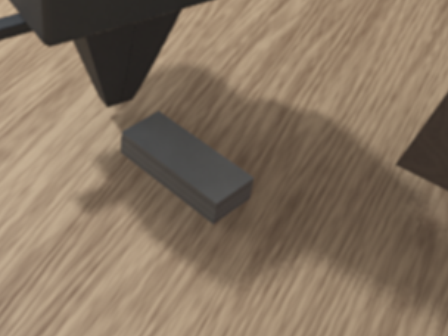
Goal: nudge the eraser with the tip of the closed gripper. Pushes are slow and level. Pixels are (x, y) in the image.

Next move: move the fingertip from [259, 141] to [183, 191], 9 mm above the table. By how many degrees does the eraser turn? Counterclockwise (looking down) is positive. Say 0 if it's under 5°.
-52
